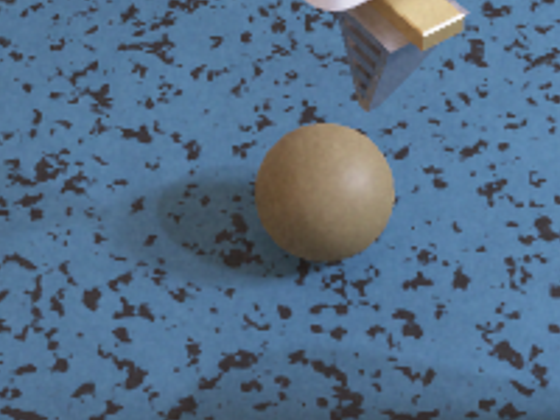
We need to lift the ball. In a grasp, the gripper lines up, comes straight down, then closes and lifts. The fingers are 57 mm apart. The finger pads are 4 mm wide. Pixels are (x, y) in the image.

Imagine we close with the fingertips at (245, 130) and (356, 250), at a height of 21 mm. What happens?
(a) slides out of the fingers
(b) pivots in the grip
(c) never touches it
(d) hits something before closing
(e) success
e
